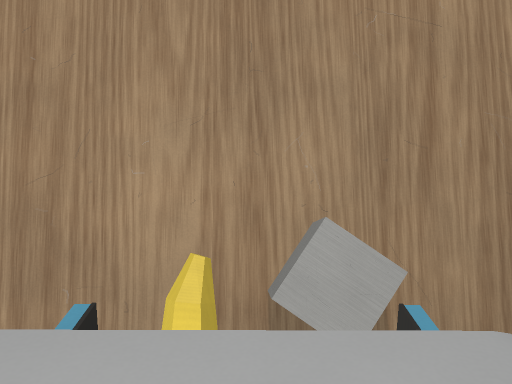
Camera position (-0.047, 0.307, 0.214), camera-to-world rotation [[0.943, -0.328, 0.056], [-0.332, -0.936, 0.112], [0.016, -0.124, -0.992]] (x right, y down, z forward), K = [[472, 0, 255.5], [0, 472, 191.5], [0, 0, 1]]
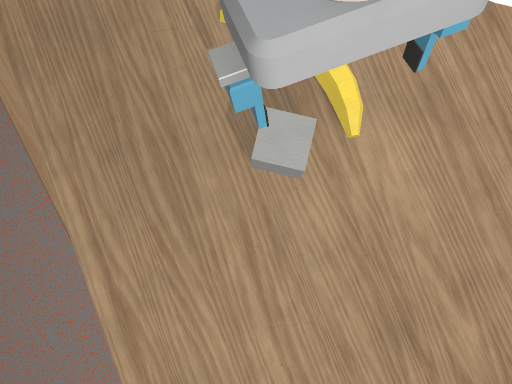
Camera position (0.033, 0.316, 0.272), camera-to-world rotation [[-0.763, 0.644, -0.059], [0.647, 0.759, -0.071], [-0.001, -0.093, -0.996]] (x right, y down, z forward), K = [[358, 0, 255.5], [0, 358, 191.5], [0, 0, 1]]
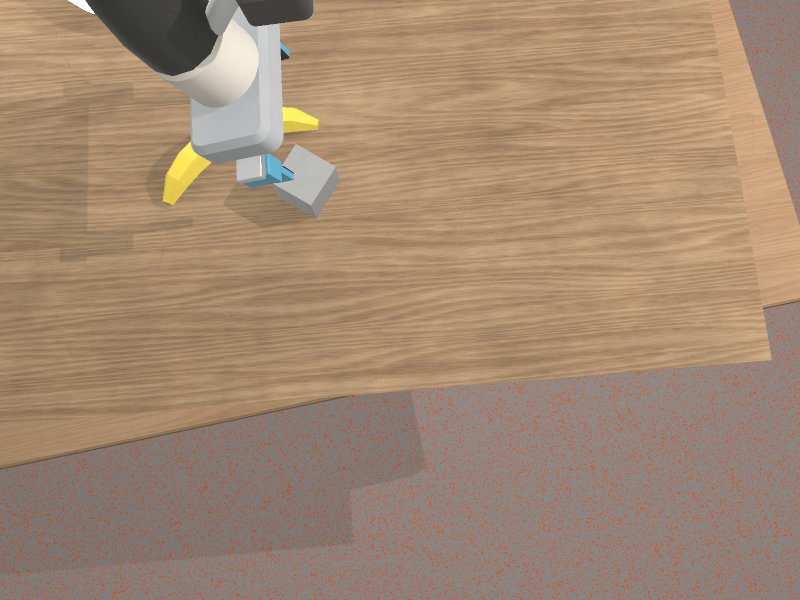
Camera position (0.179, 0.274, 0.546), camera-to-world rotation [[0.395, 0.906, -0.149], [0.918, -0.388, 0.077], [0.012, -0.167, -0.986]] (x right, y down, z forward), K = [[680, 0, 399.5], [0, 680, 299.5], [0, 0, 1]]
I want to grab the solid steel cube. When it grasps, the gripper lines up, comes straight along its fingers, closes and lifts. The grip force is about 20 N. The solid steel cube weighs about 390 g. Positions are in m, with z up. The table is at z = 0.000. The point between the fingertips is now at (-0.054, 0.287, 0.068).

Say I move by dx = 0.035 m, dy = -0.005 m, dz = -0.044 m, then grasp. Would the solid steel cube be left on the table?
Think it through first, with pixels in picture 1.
Open fingertips: (222, 286) and (448, 287)
Their height above the table: 0.024 m
Way in: clear.
The fingers overlap it by 0.016 m from their tips.
Width at the pads: 0.050 m
Once gripped, the pads press on it about 10° from head-on.
Weight: about 390 g
Center of mass: (331, 282)
The pads can hold that.
Answer: No.

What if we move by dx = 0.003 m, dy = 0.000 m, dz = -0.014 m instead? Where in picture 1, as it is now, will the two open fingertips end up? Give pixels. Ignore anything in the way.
(120, 313) and (392, 314)
